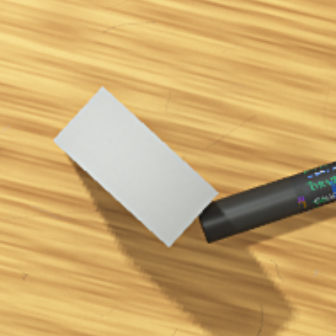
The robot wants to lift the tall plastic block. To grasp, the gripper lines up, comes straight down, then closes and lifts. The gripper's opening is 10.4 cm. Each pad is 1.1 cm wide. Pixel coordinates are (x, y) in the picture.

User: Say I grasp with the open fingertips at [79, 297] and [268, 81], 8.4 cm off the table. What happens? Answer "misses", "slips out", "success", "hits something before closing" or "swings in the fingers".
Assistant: success
